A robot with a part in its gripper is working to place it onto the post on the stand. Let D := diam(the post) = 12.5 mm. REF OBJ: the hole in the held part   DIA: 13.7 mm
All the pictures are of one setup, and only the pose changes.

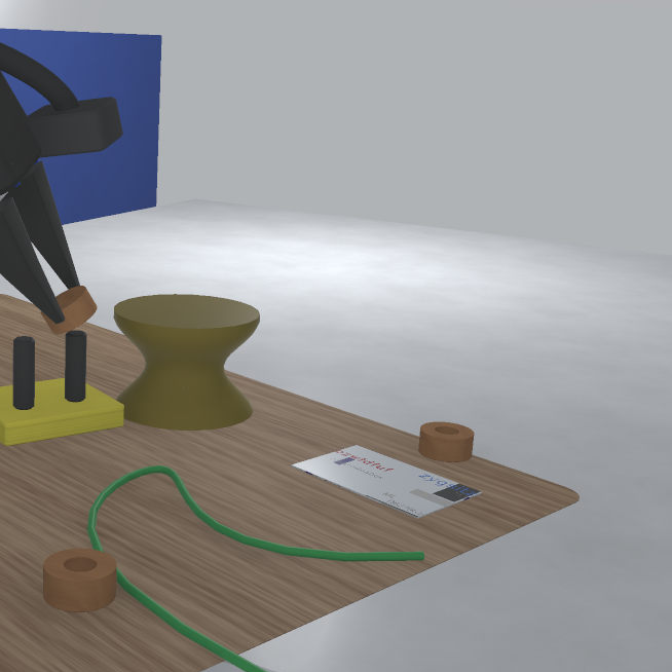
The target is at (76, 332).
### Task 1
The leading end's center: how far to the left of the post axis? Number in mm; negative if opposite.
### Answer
0.8
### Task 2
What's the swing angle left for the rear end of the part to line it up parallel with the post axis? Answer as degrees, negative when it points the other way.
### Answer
-31
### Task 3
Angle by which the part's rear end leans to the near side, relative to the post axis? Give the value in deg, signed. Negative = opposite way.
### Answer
6
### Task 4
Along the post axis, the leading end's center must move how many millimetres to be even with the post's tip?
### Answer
8.3 mm

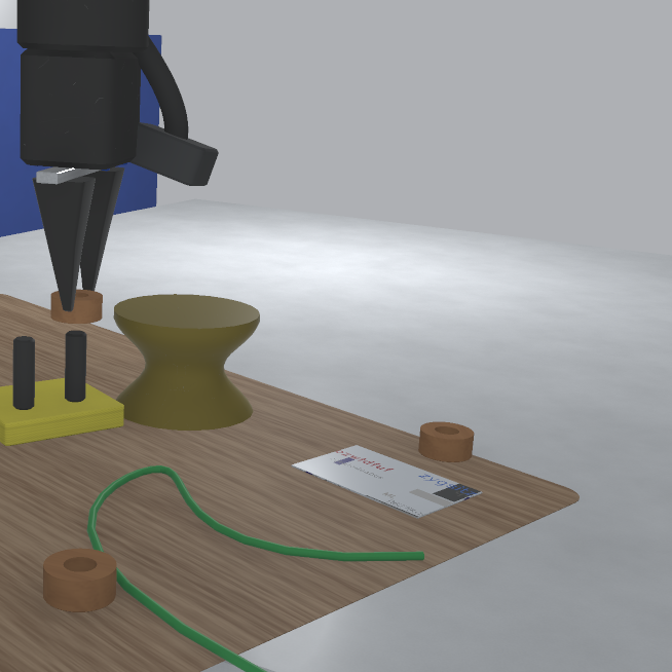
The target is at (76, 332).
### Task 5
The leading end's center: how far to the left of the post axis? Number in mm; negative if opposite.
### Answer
0.0
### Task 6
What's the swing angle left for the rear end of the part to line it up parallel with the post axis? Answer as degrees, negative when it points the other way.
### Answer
0
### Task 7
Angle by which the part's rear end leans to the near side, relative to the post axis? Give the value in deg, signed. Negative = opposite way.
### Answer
0
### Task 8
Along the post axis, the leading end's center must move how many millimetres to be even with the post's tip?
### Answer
8.8 mm

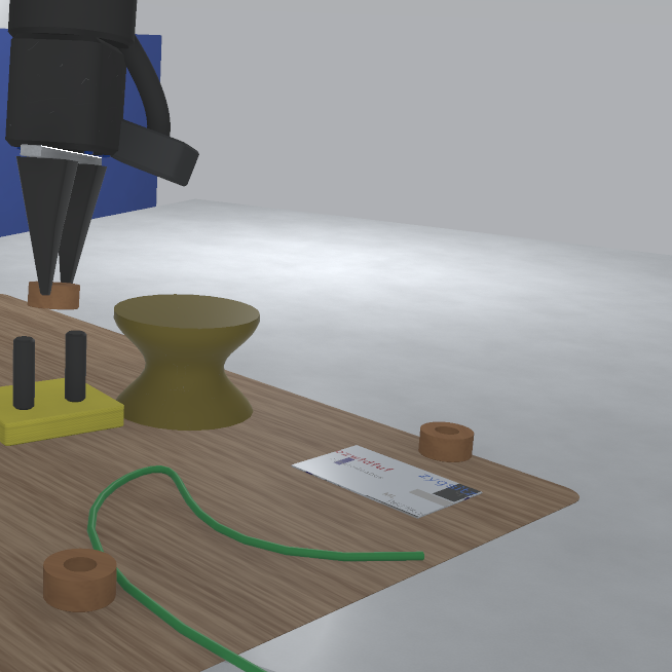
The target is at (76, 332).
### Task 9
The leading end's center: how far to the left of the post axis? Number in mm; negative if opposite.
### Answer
13.7
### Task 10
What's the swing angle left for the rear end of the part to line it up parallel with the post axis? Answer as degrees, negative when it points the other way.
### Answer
3
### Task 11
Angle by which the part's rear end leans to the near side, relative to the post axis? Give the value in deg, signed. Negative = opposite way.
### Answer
-8
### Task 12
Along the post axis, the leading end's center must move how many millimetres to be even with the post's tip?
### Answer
14.1 mm

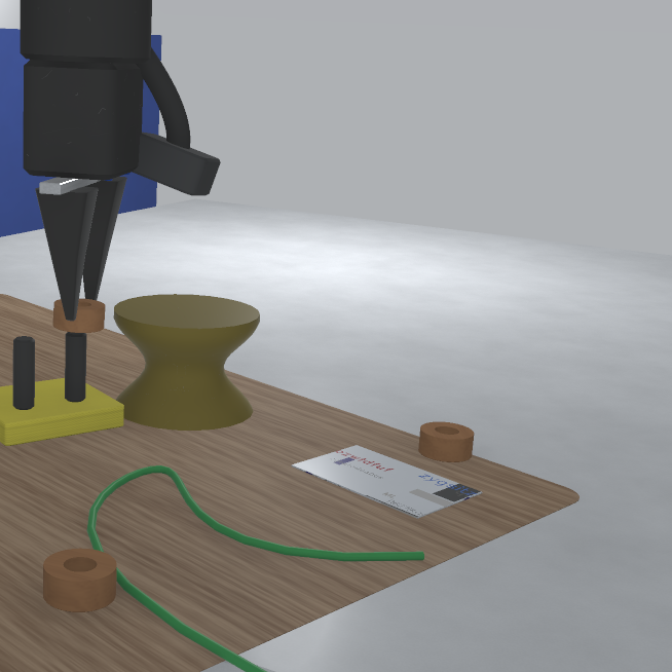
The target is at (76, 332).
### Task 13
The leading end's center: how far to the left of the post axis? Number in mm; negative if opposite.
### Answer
-1.3
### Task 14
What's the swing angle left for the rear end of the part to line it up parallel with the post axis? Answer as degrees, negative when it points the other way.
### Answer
2
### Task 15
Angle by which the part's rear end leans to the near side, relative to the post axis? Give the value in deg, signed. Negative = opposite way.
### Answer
0
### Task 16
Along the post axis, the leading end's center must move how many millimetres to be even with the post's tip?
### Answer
3.1 mm

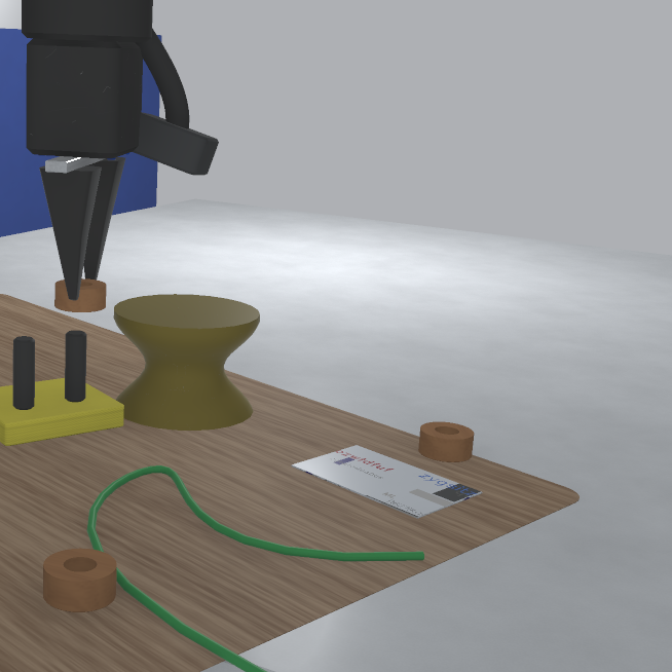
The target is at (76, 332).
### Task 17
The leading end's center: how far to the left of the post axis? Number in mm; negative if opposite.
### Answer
-2.1
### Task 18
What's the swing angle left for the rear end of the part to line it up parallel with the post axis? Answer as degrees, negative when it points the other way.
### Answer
0
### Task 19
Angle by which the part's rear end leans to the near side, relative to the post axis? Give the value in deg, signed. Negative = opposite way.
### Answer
0
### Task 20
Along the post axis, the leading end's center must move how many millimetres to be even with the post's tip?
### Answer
14.2 mm

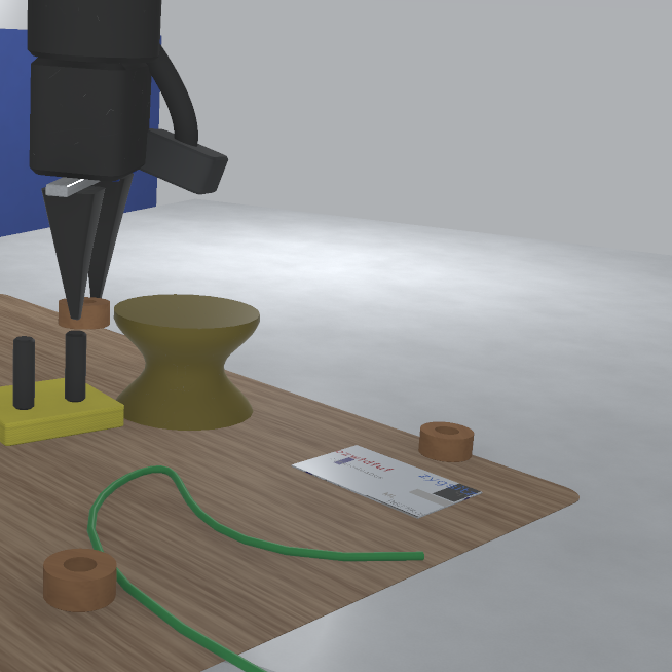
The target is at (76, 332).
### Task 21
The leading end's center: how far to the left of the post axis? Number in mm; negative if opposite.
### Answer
-4.5
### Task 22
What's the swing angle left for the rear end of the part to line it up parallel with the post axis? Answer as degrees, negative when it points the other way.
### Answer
-1
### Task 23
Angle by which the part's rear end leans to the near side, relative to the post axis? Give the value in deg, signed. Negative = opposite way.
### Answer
-3
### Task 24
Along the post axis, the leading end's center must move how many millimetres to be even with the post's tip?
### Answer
5.2 mm

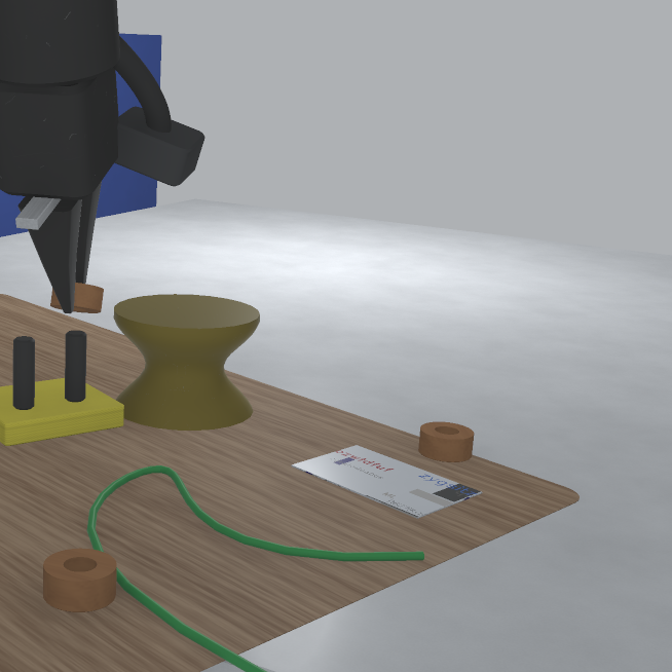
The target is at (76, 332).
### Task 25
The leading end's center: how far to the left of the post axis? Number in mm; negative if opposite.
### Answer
0.5
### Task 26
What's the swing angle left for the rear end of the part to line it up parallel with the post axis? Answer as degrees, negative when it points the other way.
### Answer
6
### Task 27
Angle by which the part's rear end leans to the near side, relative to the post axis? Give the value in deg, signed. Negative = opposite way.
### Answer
-20
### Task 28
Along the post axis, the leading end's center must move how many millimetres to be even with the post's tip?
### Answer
12.6 mm

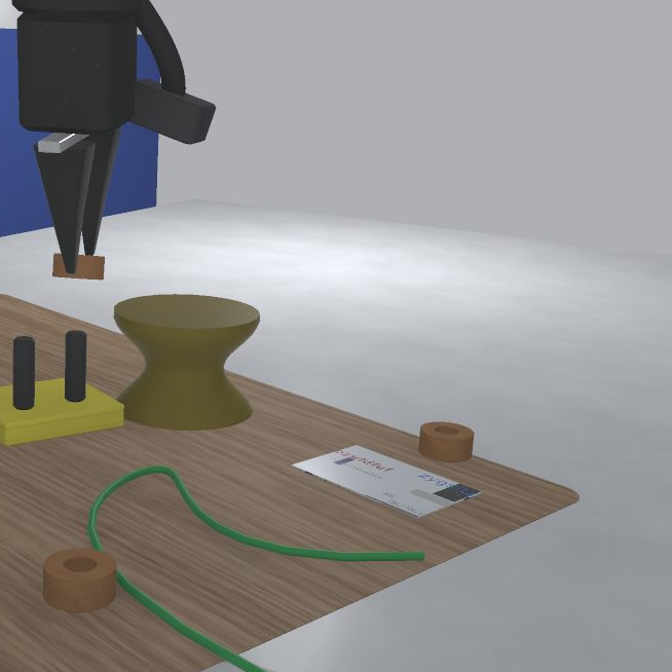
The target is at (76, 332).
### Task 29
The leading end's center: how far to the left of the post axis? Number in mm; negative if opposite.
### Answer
-0.5
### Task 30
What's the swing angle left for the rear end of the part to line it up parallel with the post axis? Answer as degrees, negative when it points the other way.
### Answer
3
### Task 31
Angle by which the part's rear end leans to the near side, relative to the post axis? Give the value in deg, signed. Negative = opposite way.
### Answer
-11
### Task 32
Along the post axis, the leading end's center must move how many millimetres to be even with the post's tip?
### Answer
30.7 mm
